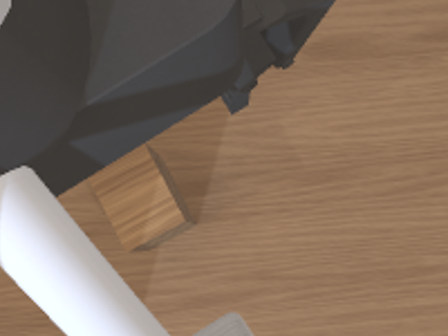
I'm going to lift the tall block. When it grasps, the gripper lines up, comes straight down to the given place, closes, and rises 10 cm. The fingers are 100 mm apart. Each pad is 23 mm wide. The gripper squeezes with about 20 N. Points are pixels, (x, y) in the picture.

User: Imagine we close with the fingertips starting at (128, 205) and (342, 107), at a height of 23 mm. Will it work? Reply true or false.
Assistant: false
